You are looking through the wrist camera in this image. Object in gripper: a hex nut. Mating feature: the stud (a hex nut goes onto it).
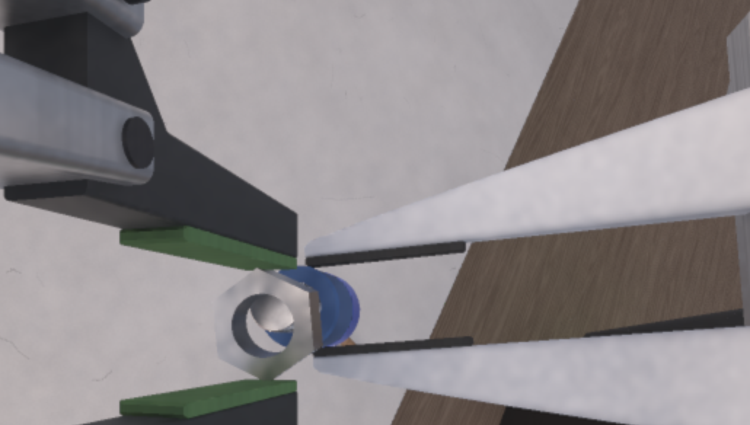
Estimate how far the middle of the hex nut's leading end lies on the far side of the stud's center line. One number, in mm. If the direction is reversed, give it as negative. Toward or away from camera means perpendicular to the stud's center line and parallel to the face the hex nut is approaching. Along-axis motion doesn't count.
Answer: -1
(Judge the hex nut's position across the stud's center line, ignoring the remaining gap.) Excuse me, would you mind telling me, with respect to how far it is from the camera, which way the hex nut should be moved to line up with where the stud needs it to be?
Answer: Farther from the camera
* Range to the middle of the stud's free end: 12.0 cm
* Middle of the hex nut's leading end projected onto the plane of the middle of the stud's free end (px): (276, 322)
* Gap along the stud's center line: 1 mm
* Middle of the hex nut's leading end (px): (275, 322)
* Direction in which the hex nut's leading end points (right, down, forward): [0.22, -0.08, 0.97]
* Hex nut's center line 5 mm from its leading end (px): (267, 324)
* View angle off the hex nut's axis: 15°
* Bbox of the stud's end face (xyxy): [248, 276, 301, 331]
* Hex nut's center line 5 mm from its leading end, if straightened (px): (266, 321)
